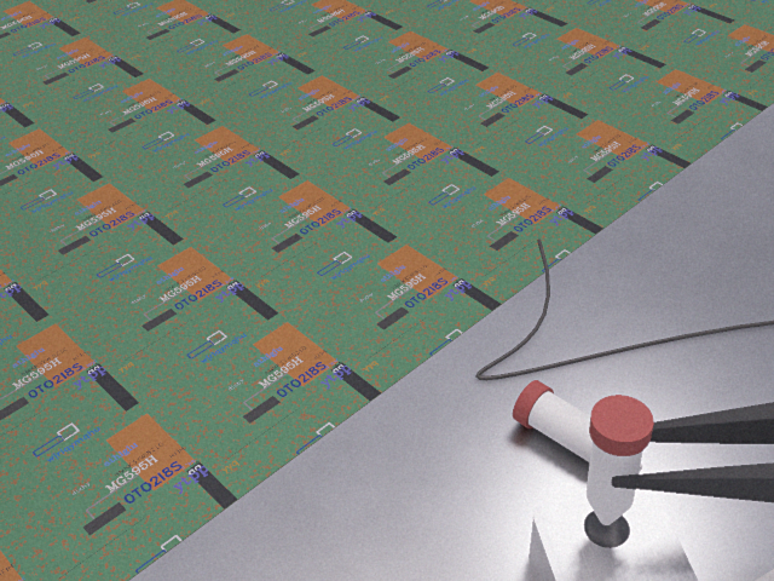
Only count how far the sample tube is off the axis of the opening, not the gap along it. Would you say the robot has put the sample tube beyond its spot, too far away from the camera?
Yes
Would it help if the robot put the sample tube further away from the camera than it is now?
No
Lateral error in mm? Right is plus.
-1.4 mm
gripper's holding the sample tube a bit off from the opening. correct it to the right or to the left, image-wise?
to the right
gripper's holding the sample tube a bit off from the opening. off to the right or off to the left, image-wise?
to the left
